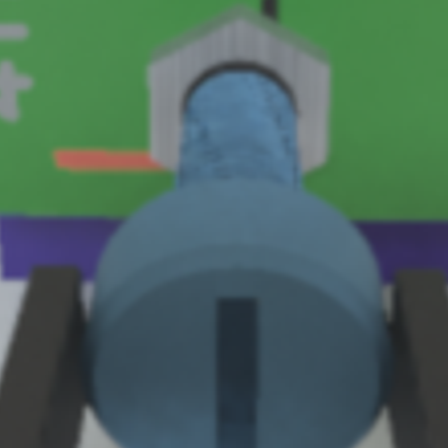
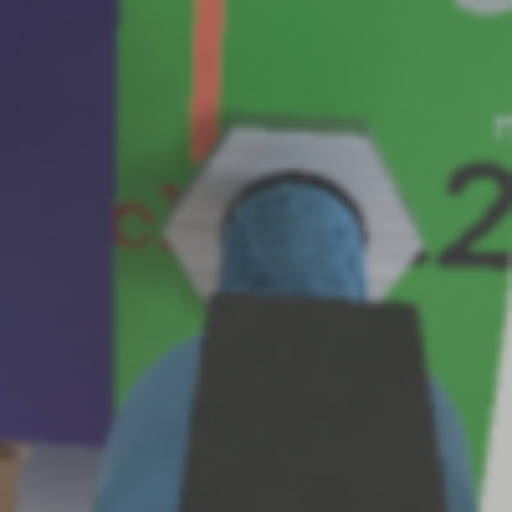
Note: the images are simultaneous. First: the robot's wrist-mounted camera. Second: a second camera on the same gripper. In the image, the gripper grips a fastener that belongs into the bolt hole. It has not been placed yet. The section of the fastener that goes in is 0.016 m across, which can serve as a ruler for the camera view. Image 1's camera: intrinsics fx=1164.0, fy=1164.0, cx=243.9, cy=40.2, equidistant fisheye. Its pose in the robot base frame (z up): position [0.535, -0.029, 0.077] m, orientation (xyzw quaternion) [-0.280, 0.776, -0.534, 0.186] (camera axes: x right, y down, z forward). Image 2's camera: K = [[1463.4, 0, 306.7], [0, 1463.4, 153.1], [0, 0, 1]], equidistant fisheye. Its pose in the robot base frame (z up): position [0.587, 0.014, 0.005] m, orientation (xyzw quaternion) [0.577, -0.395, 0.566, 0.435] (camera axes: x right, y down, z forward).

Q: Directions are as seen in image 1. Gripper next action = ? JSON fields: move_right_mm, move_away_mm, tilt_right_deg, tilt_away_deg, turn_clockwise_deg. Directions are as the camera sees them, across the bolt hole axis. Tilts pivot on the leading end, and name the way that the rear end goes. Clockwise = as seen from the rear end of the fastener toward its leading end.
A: {"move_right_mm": 0.0, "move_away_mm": 0.0, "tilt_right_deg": 0, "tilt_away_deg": 0, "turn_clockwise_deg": 0}
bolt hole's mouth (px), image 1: (239, 114)
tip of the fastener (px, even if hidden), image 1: (239, 121)
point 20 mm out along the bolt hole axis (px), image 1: (238, 181)
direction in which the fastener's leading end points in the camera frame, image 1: [0.00, -0.36, 0.93]
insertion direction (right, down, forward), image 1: [0.00, -0.36, 0.93]
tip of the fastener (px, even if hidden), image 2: (292, 247)
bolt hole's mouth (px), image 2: (293, 239)
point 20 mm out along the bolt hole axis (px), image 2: (291, 322)
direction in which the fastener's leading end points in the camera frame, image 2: [0.00, -0.36, 0.93]
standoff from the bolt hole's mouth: 2 mm
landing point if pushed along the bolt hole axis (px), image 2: (293, 239)
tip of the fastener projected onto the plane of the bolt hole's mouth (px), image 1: (239, 114)
